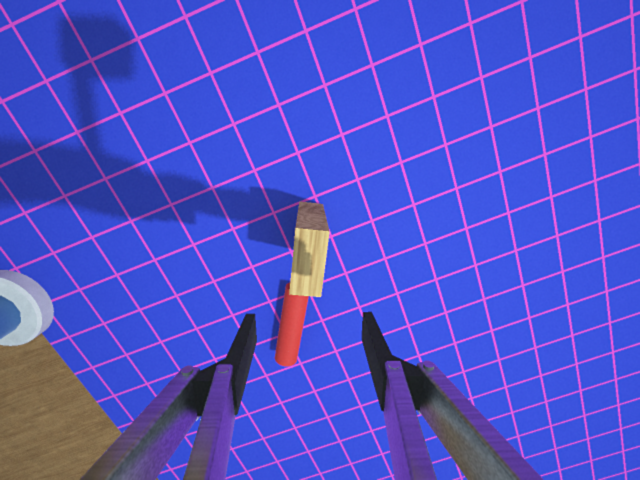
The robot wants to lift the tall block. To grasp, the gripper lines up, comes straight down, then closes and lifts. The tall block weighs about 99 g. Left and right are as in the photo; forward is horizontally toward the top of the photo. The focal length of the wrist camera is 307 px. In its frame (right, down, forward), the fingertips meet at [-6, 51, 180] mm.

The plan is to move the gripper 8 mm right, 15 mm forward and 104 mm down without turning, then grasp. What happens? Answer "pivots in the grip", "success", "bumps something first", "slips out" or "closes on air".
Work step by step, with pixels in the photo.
Open fingertips: [283, 245] and [352, 244]
Their height above the table: 77 mm
Way in: clear.
The fingers overlap it by 32 mm from their tips.
Width at the pads: 30 mm
Once gripped, the pads press on it head-on.
Weight: about 99 g
Center of mass: [308, 242], 5 mm horizontally from the middle of where it's gripped
The pads can hold that.
Answer: success

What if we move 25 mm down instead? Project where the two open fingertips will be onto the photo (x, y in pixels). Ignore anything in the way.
[262, 305] and [355, 304]

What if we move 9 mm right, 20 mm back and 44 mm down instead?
[279, 315] and [362, 314]

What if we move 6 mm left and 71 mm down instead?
[262, 276] and [339, 275]

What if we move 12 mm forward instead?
[254, 309] and [362, 307]
